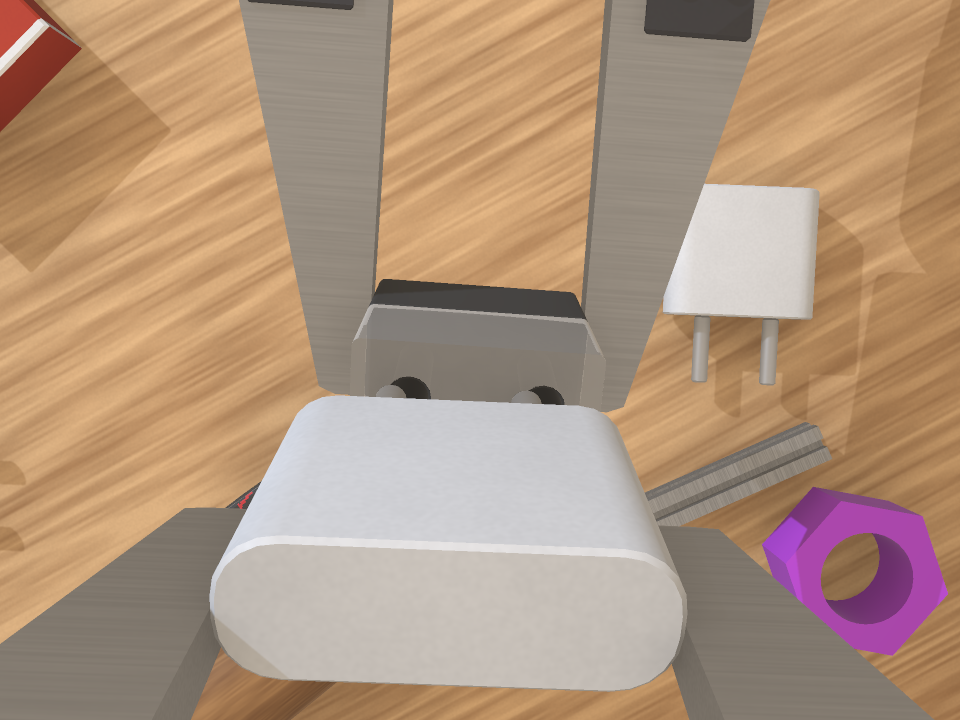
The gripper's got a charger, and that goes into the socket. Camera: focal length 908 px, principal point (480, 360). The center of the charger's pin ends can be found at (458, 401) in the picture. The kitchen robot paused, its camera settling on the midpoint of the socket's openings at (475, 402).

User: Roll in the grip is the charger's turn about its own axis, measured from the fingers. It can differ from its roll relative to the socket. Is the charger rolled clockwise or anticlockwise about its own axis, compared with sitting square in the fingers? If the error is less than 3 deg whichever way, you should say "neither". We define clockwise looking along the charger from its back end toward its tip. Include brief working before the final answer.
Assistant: Across its tip, its midline runs from (376, 397) to (540, 404)
Square in the fingers, that would run from (376, 397) to (540, 404)
So it's rolled about 0°
Answer: neither

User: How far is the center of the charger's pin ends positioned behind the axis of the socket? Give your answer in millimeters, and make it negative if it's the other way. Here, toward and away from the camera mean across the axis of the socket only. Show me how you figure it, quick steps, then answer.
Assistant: Tip at (458, 401), socket at (475, 402)
Gap along the axis ≈ 0.1 mm
Pushed straight in, it lands at (458, 400)
Its miss has a component of 1.2 px toward the viewer
Scale that way ≈ 6.65 px/mm
Offset = 1.2 / 6.65 = 0.2 mm
Answer: -0.2

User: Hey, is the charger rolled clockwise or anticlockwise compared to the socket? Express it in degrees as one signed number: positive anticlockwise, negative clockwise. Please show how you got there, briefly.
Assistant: Across its tip, its midline runs from (376, 397) to (540, 404)
Matched to the socket, that would run from (376, 395) to (540, 406)
So it's rolled about 2° anticlockwise
Answer: 2
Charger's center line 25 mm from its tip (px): (455, 475)
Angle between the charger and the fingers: 0 deg
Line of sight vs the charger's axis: 20 deg
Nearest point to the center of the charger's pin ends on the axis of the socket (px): (475, 402)
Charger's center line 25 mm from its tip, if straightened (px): (455, 475)
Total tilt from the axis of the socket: 0 deg
